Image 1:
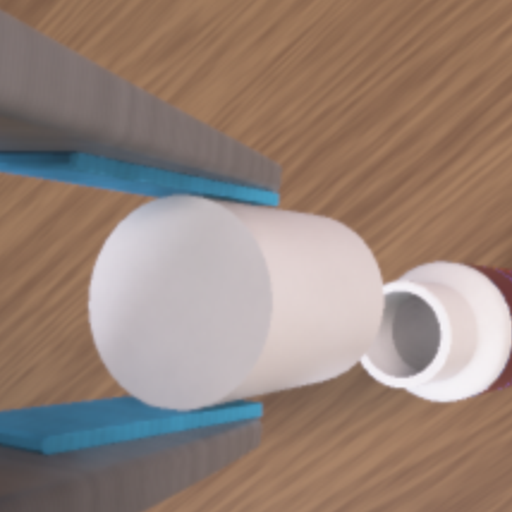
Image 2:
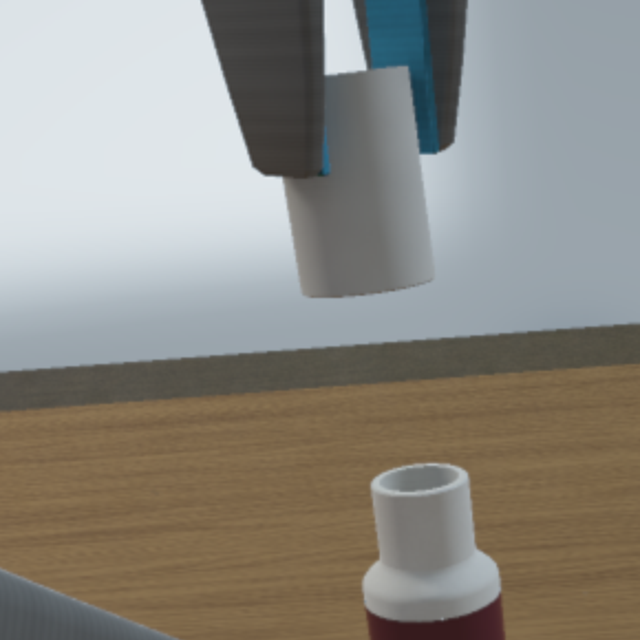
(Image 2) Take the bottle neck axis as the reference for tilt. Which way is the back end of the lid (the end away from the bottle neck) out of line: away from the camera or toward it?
Away from the camera

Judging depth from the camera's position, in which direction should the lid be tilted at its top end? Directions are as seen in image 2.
Toward the camera's position

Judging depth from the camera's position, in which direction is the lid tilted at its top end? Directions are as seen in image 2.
Away from the camera's position

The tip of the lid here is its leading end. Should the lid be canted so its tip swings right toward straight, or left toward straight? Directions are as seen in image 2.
Left

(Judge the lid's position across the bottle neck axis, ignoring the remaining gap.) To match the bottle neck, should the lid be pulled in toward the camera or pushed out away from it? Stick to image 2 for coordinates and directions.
Pushed out

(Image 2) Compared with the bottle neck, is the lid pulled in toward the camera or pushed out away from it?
Pulled in

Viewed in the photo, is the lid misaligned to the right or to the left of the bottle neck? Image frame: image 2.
Left
